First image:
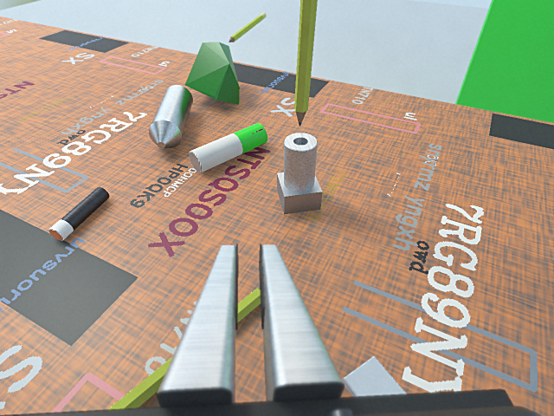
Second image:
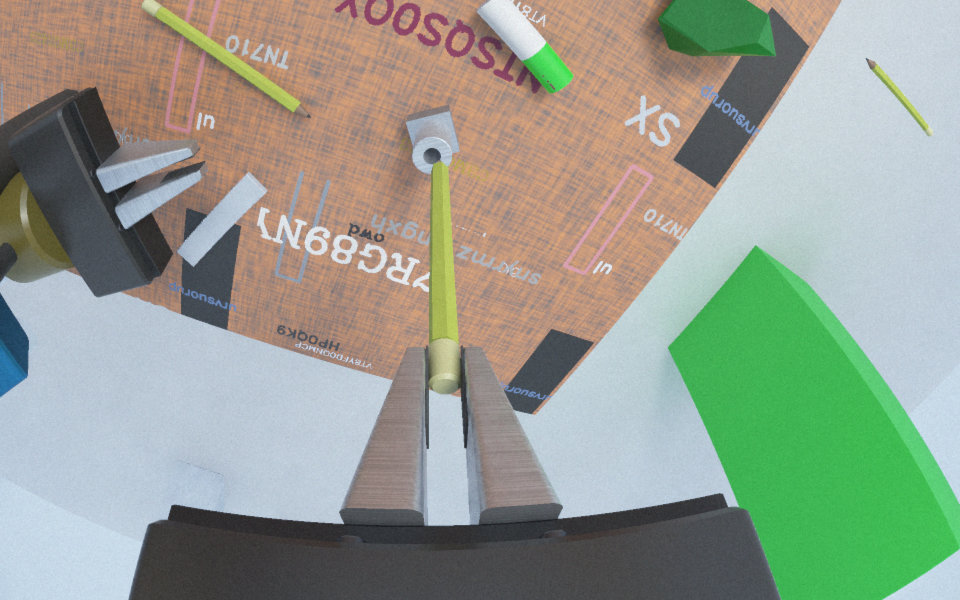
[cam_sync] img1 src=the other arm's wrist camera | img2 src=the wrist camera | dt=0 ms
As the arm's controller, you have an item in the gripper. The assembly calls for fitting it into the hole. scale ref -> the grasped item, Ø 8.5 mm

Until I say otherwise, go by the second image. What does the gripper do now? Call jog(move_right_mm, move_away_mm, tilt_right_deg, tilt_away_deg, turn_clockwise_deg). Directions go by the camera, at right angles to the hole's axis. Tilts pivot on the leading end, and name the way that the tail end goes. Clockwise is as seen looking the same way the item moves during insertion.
jog(-3.9, 1.1, -1, -2, 0)

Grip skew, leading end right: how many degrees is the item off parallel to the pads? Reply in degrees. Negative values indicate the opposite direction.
-1
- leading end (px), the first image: (299, 125)
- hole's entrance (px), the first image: (300, 141)
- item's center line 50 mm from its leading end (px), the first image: (306, 39)
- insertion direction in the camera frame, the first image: [0.01, 0.74, 0.68]
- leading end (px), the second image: (439, 160)
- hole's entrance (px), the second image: (432, 156)
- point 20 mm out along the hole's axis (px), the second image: (431, 170)
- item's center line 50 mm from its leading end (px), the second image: (440, 208)
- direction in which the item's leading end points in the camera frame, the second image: [-0.08, -0.65, 0.75]
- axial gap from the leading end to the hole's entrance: 8.7 mm
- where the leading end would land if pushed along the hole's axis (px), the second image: (439, 154)
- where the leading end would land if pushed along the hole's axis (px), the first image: (299, 137)

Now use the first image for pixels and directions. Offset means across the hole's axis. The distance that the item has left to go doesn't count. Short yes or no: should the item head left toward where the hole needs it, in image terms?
No

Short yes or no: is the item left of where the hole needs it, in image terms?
Yes
